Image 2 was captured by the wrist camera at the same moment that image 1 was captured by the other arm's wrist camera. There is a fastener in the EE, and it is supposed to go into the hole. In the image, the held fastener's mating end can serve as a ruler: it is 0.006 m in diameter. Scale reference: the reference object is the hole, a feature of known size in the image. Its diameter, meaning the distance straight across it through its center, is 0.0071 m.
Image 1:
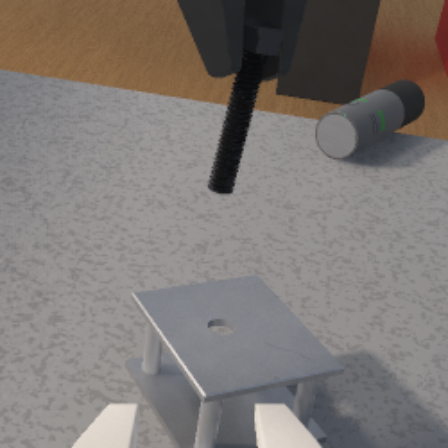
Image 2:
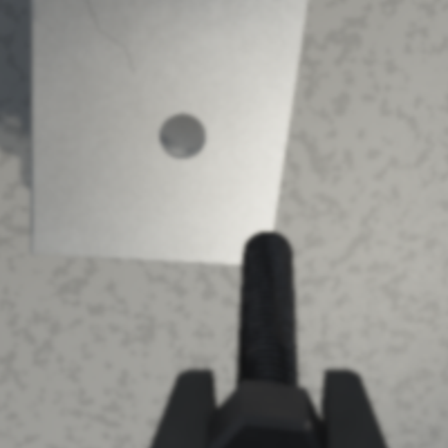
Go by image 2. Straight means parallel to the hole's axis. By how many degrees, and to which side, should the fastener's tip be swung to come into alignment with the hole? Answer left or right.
9 degrees, left
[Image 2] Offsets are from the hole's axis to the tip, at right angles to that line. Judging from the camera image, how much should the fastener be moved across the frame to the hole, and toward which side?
6.8 mm toward the left
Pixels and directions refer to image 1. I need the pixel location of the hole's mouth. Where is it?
(221, 326)
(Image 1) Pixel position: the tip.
(219, 189)
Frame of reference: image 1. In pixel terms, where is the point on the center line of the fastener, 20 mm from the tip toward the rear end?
(241, 102)
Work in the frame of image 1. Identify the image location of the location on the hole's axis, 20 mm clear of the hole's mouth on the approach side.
(232, 258)
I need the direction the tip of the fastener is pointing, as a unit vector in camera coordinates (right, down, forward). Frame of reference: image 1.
[-0.22, 0.87, 0.44]
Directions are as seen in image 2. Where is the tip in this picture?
(267, 252)
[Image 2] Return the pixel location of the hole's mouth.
(182, 136)
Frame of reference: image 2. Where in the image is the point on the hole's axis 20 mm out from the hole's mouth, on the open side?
(193, 190)
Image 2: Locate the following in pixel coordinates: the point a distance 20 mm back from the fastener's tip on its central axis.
(267, 350)
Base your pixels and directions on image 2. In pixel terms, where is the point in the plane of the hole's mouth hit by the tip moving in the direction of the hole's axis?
(228, 132)
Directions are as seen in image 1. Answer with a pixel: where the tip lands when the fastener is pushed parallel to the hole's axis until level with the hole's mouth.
(199, 333)
